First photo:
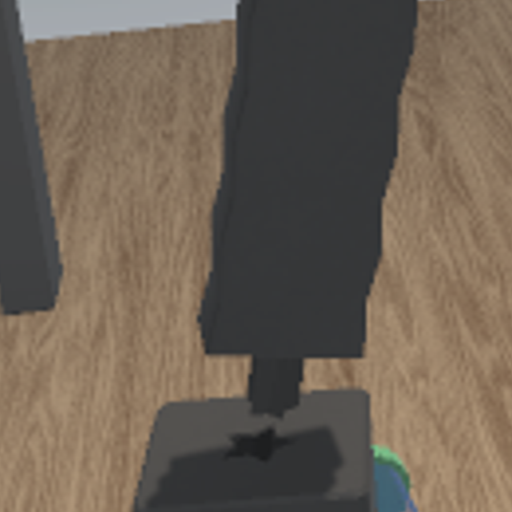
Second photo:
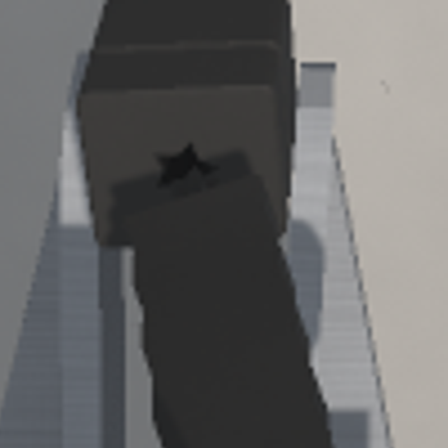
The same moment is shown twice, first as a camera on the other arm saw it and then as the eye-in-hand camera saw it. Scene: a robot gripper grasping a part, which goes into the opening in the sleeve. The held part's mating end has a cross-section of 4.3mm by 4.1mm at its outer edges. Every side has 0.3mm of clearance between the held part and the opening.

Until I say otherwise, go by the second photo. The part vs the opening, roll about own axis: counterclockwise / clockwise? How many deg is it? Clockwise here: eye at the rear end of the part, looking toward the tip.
Unclear from this view: probably between 9° clockwise and 19° counterclockwise. I'd look again from closer, or from another side.
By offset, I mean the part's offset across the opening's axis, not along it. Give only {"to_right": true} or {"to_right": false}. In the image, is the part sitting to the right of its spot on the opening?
{"to_right": true}
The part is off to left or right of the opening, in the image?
Right
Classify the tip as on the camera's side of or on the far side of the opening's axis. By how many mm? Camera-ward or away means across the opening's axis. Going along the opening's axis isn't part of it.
camera's side, 0.6 mm
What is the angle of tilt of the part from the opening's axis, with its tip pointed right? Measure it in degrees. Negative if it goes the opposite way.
-12
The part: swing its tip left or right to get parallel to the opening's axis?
right
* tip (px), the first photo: [270, 407]
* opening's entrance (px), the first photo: [257, 443]
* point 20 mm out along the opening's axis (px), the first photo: [236, 216]
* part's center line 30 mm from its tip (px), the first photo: [321, 59]
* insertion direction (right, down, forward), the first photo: [0.02, 0.95, 0.32]
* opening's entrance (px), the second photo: [183, 170]
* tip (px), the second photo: [194, 185]
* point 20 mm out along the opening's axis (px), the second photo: [159, 300]
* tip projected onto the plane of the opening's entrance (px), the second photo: [197, 166]
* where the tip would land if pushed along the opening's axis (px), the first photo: [273, 440]
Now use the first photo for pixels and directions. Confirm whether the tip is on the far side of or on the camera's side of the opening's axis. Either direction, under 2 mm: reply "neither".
neither
